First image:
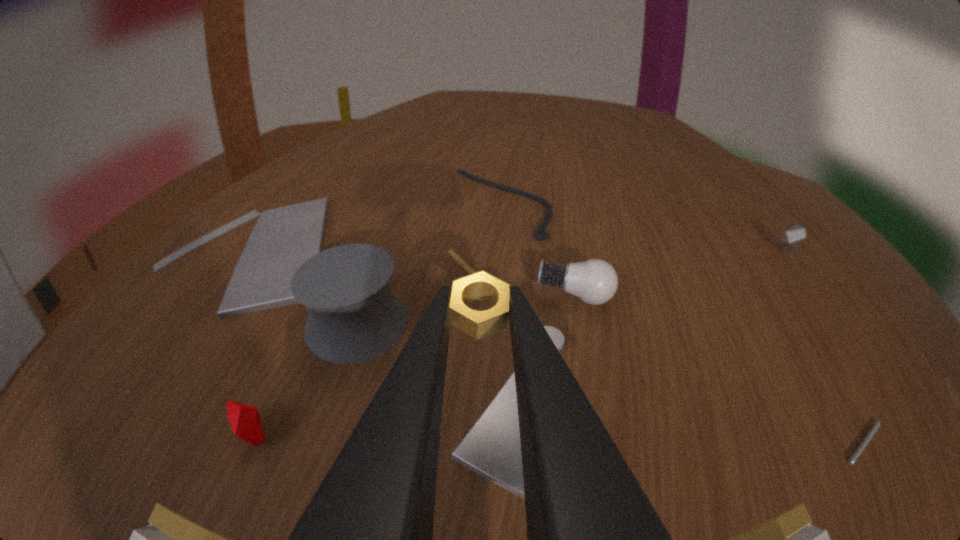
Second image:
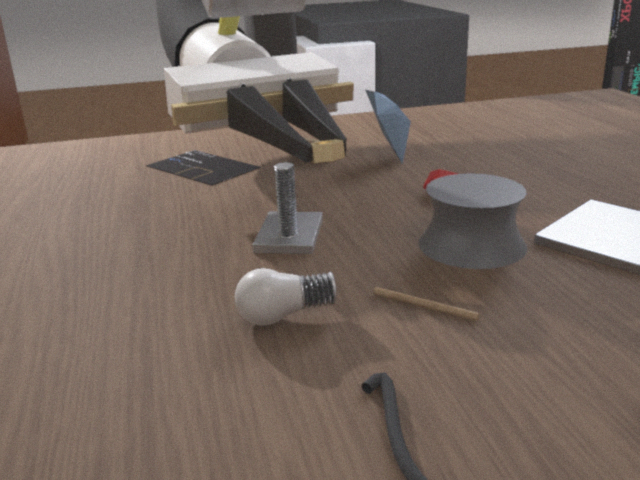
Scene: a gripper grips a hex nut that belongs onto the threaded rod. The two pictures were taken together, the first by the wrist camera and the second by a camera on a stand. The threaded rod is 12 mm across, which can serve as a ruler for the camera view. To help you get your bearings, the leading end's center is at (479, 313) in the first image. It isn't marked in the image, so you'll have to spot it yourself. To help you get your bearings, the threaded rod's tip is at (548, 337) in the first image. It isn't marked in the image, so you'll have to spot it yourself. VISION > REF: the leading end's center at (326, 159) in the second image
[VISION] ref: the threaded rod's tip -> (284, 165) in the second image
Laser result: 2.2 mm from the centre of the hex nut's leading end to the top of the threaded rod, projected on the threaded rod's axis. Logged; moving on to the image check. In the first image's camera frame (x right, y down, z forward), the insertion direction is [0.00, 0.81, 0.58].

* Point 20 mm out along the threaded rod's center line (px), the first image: (556, 292)
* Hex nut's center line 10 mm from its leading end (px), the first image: (480, 296)
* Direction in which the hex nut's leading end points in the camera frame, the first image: [-0.01, 0.68, 0.73]
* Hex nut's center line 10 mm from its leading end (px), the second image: (324, 142)
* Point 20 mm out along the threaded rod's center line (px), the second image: (282, 132)
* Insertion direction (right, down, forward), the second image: [0.03, 0.91, 0.41]
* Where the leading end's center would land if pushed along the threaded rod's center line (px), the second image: (326, 163)
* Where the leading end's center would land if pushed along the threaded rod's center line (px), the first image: (479, 318)
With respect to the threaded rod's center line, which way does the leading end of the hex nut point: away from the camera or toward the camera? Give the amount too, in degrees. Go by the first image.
Away, 11.0°
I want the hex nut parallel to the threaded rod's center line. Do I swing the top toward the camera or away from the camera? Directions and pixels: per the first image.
Away
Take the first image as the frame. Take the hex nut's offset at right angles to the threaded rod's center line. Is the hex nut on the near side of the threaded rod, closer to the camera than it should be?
No
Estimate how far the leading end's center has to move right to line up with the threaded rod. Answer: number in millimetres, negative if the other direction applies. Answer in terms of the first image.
+24.4
